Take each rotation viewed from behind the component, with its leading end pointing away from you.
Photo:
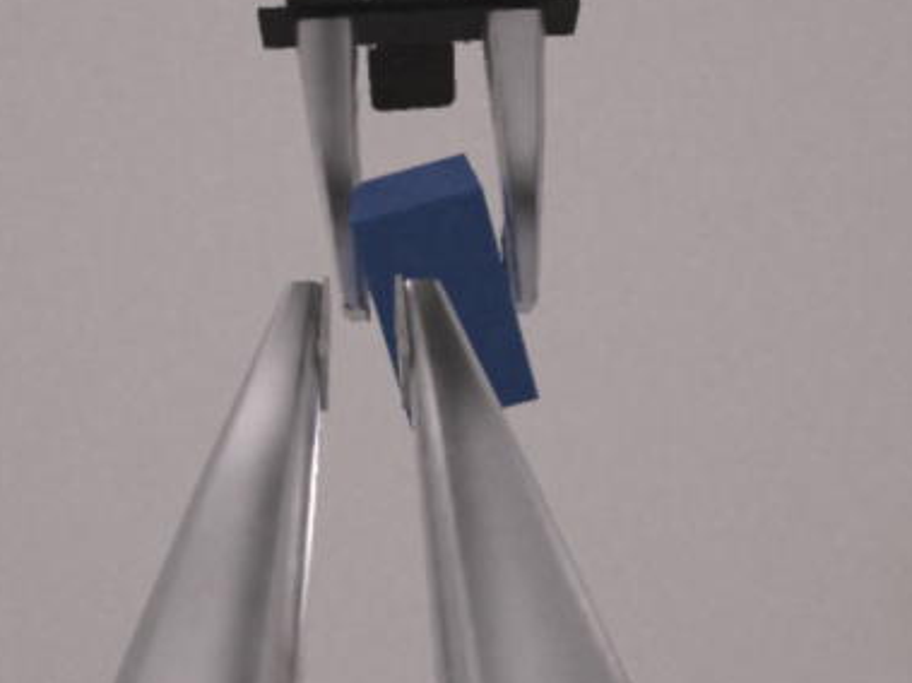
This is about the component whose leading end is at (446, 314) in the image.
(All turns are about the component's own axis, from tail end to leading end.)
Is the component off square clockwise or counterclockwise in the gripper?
Clockwise
